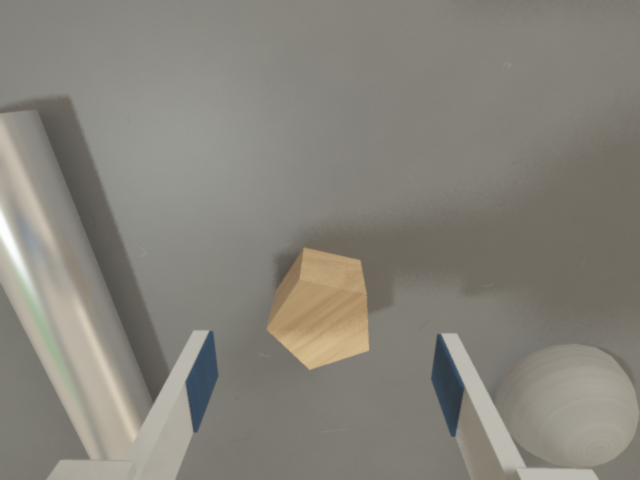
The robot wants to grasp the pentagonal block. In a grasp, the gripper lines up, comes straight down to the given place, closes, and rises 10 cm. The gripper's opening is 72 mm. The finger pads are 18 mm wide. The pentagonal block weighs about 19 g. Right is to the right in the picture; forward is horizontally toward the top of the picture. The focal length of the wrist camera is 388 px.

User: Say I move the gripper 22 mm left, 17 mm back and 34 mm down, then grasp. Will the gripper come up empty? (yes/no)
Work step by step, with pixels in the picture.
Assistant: Open fingertips: (190, 334) and (357, 336)
Their height above the table: 14 mm
Way in: a finger hits the pentagonal block at (363, 339).
Answer: yes

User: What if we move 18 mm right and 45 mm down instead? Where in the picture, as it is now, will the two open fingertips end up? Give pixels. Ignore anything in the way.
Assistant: (283, 287) and (448, 289)

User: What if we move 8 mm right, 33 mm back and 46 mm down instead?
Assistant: (264, 348) and (417, 350)

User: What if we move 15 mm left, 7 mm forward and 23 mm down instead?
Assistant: (189, 298) and (379, 300)

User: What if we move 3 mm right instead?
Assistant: (226, 353) and (443, 356)

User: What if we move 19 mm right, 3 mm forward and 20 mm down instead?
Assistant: (280, 313) and (472, 315)

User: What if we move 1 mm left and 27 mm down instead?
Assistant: (232, 309) and (414, 311)

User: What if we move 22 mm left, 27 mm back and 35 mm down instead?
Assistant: (193, 350) and (355, 352)
